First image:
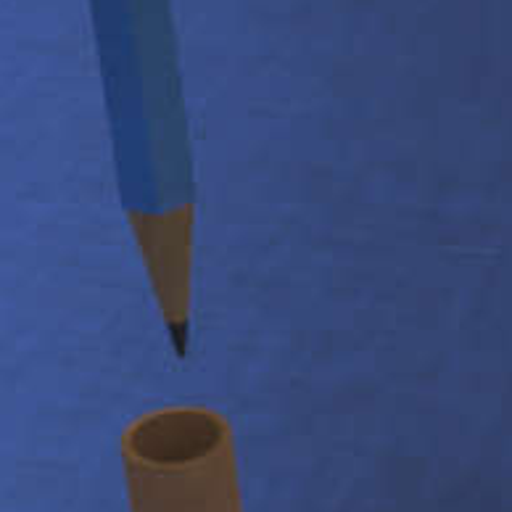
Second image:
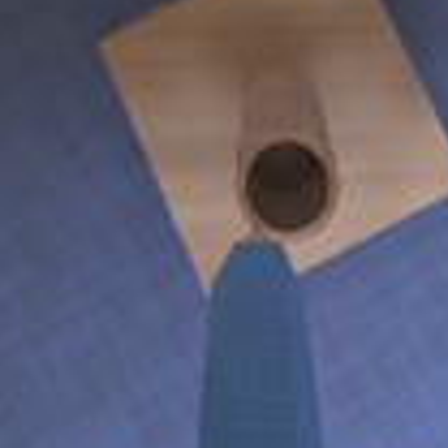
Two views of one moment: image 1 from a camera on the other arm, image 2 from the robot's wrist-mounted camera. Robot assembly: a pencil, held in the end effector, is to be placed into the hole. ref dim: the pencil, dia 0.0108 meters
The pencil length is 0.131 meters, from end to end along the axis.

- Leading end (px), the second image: (255, 228)
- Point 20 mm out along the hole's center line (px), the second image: (291, 224)

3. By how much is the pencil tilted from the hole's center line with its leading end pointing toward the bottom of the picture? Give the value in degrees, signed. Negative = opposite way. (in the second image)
0

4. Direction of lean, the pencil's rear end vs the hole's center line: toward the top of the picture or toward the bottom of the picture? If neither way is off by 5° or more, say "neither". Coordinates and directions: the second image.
neither
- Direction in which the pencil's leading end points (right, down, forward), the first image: [0.06, 0.80, 0.60]
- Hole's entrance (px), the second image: (287, 186)

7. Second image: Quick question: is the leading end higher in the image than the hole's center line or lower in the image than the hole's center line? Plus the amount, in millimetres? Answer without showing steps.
Lower, 3.3 mm

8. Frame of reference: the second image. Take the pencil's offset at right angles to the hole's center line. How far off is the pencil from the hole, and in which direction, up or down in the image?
3.3 mm down
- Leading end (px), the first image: (181, 355)

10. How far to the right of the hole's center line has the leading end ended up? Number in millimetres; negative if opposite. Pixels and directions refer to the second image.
-4.5

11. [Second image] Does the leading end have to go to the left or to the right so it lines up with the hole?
Right
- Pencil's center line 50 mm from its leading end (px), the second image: (258, 367)
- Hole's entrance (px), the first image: (175, 436)
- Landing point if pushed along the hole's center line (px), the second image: (255, 211)
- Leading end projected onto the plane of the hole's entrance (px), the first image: (189, 413)
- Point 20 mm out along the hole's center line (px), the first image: (157, 307)

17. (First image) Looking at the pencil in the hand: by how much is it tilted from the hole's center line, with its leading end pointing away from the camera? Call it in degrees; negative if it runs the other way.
0
